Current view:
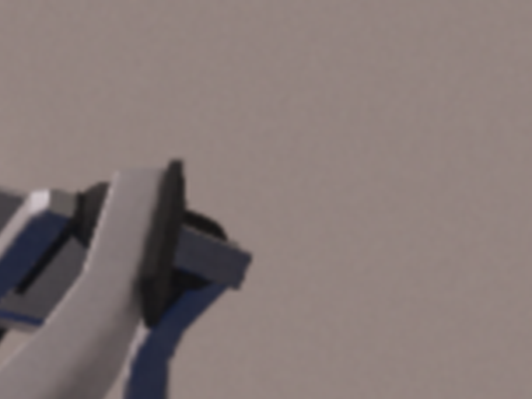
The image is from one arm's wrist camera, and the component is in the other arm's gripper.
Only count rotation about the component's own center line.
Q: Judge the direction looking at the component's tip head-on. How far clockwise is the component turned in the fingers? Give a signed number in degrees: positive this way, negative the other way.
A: +5
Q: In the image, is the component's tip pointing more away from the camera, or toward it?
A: toward
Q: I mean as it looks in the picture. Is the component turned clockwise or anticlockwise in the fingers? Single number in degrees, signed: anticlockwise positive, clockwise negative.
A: -5
